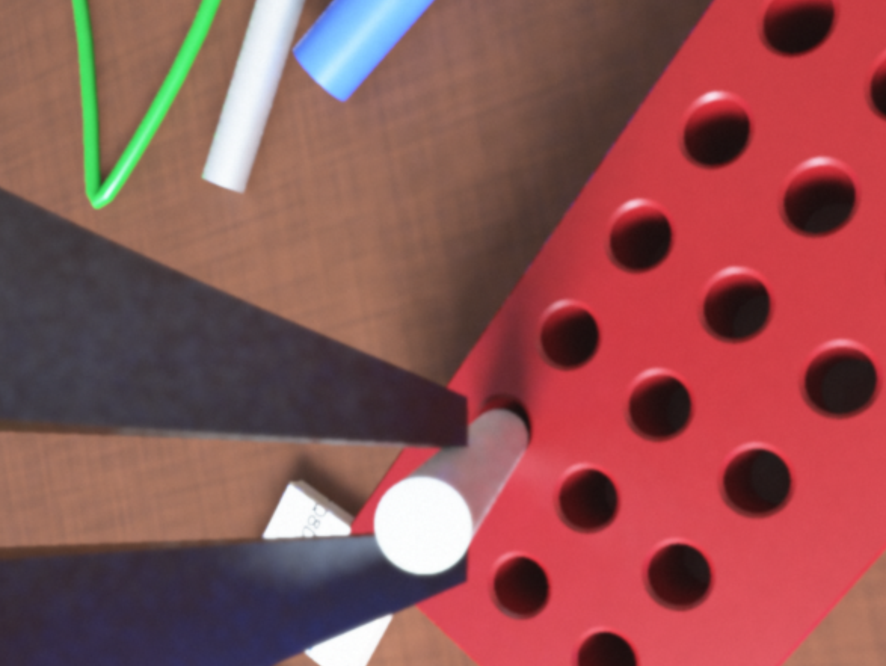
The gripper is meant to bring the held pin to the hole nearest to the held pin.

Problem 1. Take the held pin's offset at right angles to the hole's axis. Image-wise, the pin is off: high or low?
Low
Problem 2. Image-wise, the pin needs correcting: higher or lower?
Higher
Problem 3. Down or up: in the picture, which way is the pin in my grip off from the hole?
down
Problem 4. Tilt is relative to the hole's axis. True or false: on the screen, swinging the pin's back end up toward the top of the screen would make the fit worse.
False
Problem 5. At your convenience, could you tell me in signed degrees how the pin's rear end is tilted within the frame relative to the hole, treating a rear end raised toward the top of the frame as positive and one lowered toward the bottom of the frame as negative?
-7.0°
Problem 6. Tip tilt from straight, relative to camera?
15.9° away from the camera.
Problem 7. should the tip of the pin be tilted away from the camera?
no
